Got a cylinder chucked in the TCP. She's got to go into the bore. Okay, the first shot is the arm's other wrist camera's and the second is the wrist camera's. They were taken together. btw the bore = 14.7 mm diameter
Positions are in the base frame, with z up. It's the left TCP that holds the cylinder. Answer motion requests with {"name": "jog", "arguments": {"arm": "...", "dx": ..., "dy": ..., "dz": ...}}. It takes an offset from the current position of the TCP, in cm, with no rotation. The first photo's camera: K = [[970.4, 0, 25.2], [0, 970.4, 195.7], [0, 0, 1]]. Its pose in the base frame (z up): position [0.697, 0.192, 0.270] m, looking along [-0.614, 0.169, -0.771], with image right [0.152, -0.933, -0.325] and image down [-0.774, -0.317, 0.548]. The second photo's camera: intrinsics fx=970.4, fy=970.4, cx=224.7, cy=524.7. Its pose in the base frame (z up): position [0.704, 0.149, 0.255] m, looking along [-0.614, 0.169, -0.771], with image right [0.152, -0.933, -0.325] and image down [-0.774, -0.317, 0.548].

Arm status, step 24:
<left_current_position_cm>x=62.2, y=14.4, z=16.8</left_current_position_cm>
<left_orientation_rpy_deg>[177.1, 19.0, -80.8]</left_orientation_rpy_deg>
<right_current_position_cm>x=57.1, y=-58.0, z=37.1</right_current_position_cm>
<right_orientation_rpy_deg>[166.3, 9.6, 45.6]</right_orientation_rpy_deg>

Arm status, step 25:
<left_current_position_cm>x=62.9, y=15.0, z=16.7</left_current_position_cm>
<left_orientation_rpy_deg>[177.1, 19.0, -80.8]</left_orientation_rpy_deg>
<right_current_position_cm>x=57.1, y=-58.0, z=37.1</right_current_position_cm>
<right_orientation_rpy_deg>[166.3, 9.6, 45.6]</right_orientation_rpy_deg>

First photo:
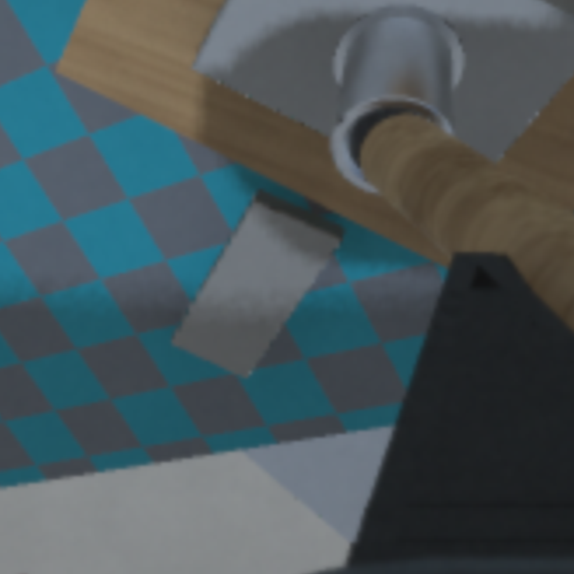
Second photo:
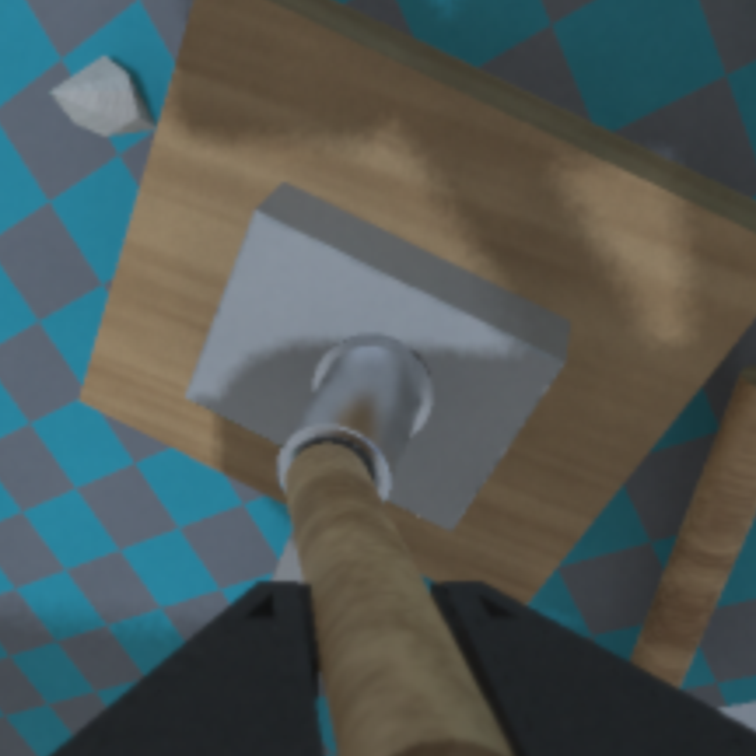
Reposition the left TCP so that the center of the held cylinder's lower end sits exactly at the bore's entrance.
{"name": "jog", "arguments": {"arm": "left", "dx": -0.5, "dy": 0.0, "dz": -0.9}}
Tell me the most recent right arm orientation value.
[166.3, 9.6, 45.6]
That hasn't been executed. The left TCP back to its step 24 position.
{"name": "jog", "arguments": {"arm": "left", "dx": -0.7, "dy": -0.6, "dz": 0.1}}
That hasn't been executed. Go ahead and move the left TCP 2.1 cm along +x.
{"name": "jog", "arguments": {"arm": "left", "dx": 2.1, "dy": 0.0, "dz": 0.0}}
